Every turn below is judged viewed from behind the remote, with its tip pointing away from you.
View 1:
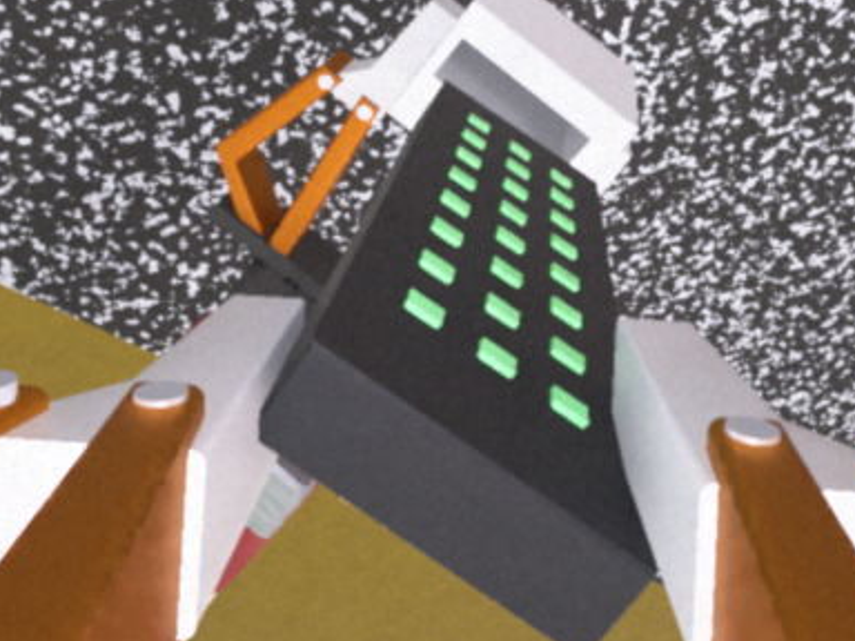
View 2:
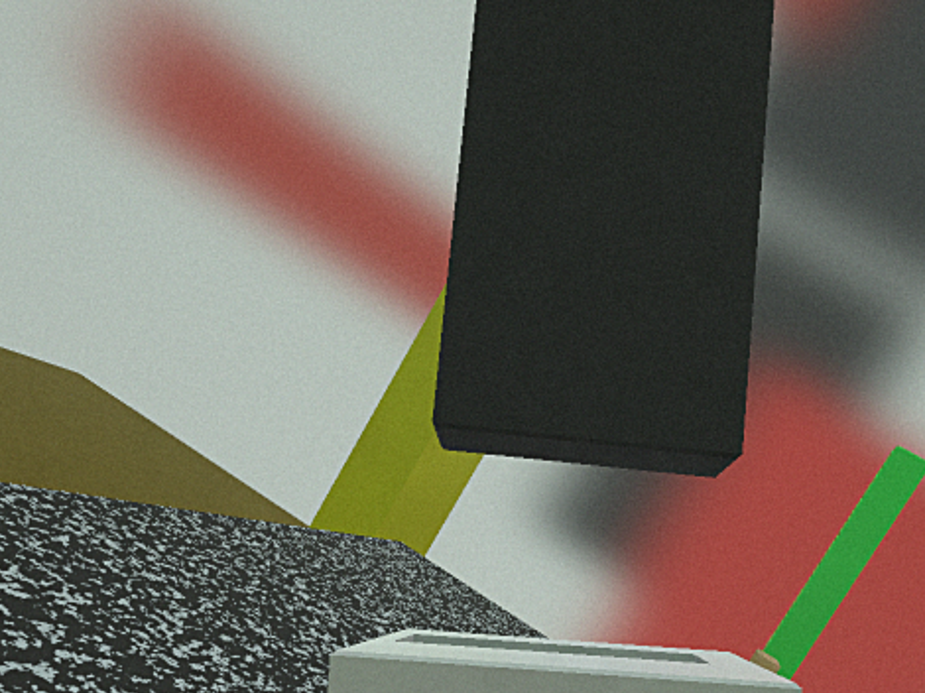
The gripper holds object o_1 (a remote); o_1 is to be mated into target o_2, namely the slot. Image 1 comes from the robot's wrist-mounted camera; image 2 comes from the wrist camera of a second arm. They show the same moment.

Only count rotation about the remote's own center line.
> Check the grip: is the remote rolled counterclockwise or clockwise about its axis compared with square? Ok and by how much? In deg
clockwise, 31°
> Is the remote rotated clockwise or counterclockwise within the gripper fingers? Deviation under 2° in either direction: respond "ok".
clockwise
